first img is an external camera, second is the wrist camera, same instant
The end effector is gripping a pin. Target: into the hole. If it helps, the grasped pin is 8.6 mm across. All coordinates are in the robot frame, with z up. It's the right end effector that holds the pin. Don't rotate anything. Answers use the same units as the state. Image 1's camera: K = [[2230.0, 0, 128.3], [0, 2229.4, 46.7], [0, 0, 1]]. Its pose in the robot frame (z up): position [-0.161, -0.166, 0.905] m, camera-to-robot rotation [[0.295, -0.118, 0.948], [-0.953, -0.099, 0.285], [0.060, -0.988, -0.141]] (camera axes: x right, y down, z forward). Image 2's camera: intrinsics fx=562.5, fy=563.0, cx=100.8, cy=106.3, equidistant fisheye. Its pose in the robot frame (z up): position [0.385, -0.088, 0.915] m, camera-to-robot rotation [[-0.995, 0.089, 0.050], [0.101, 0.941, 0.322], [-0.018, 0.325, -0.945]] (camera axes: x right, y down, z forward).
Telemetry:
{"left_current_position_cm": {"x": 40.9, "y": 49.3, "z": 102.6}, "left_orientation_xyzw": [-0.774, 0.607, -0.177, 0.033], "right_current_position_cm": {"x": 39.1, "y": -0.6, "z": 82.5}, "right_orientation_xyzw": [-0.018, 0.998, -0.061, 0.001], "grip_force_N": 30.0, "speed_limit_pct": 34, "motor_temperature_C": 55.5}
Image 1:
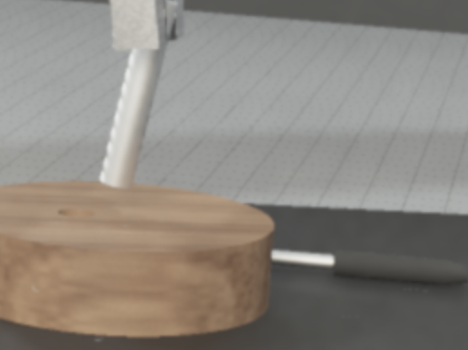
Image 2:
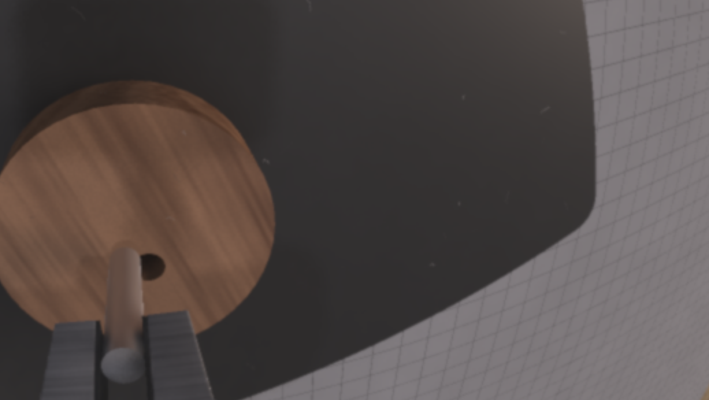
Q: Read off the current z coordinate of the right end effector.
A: 82.5

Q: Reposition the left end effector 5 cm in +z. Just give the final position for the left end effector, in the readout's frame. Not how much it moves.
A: {"x": 40.9, "y": 49.3, "z": 107.6}

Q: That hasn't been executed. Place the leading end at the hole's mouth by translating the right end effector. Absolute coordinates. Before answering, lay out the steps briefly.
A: Now at {"x": 39.1, "y": -0.6, "z": 82.5}
Move by {"x": -0.6, "y": 0.8, "z": -0.8}
x: 39.1 - 0.6 = 38.5
y: -0.6 + 0.8 = 0.2
z: 82.5 - 0.8 = 81.7
So: {"x": 38.5, "y": 0.2, "z": 81.7}
